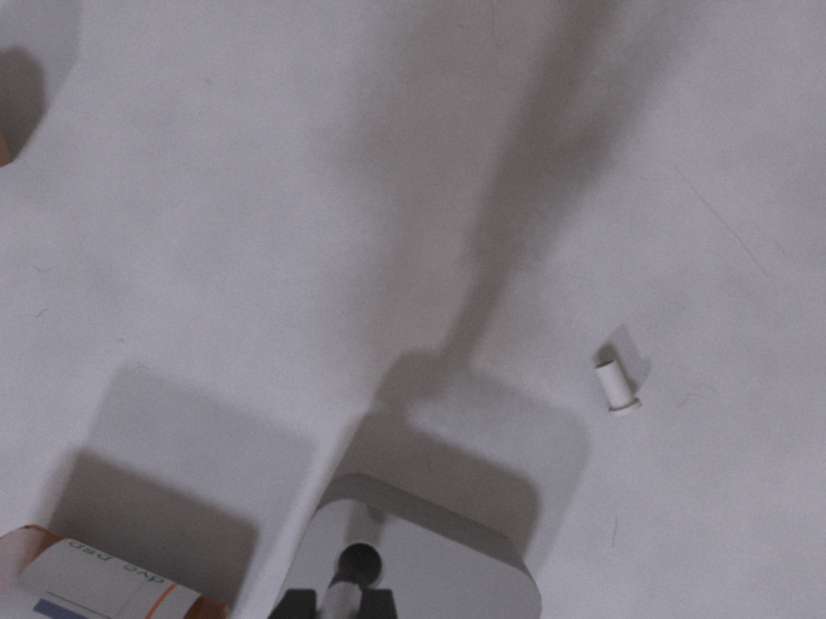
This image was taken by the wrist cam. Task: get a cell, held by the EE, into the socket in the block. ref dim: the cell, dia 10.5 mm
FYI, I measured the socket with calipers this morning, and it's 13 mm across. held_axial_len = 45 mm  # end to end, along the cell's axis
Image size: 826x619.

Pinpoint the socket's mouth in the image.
(359, 566)

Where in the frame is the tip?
(349, 586)

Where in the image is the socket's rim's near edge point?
(363, 544)

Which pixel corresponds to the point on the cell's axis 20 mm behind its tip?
(340, 614)

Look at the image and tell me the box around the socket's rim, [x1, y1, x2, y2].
[337, 544, 381, 589]

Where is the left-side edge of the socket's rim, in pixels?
(337, 562)

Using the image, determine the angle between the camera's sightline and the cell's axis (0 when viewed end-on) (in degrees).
18°

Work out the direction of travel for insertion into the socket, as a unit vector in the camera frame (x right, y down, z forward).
[-0.02, 0.04, 1.00]

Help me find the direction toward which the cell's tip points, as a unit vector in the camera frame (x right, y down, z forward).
[0.00, 0.16, 0.99]

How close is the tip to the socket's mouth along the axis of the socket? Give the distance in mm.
11.6 mm

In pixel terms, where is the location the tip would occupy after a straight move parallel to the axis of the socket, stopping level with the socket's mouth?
(353, 568)

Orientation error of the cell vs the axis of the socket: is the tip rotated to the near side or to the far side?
Far side

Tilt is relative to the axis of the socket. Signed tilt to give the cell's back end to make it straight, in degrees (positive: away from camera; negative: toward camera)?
+7°

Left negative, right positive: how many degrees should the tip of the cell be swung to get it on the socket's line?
-2°

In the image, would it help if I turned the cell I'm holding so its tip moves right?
No

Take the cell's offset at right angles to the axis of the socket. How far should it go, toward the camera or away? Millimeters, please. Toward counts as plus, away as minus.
+0.9 mm

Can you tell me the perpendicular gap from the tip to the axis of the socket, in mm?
2.0 mm
